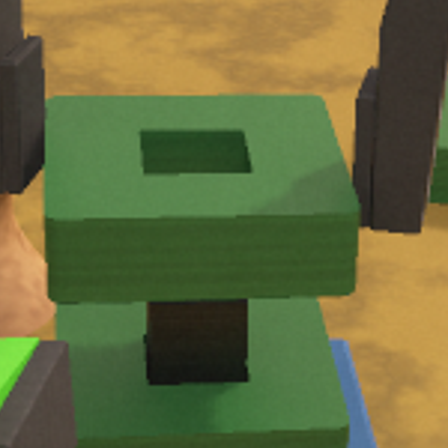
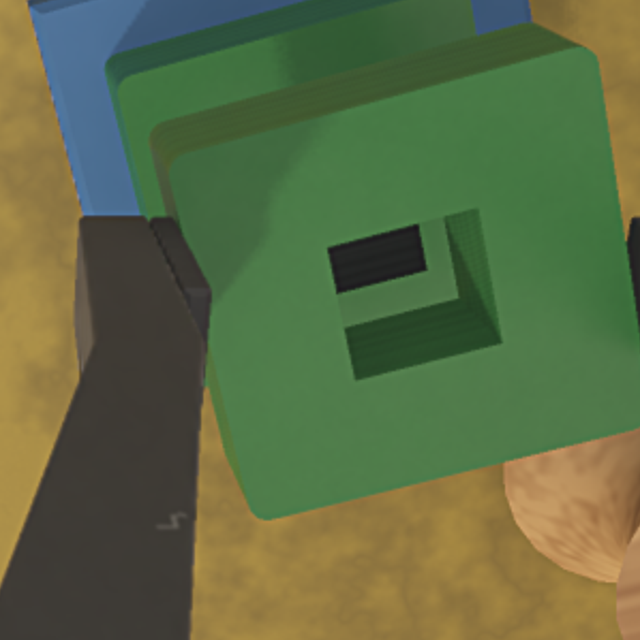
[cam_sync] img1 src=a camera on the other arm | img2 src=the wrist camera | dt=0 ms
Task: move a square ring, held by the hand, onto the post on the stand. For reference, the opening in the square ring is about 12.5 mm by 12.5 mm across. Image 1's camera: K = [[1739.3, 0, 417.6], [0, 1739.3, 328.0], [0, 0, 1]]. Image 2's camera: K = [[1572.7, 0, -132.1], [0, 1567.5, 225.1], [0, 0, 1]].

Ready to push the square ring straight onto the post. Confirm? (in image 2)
Yes. It's lined up and straight, so push it straight on.
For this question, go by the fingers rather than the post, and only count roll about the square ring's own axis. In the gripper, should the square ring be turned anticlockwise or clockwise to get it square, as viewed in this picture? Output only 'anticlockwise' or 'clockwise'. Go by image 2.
clockwise
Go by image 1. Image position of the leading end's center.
(194, 232)
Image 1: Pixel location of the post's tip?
(196, 280)
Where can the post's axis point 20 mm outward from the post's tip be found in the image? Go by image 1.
(196, 130)
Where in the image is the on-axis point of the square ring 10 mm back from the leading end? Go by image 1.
(194, 156)
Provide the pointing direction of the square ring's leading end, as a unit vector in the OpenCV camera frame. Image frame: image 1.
[-0.06, 0.87, 0.49]
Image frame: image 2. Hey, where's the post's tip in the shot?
(354, 230)
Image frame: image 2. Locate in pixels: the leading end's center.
(377, 253)
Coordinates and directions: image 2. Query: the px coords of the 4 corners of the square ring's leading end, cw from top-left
(143, 125), (542, 16), (599, 375), (228, 468)
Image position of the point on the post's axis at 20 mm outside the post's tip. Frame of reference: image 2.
(423, 308)
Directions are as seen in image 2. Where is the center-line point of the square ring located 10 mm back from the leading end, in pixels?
(413, 293)
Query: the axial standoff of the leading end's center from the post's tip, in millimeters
6.7 mm
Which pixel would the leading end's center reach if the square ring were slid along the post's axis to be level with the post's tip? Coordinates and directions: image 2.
(356, 229)
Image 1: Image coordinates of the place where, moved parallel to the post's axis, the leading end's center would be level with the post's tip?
(194, 280)
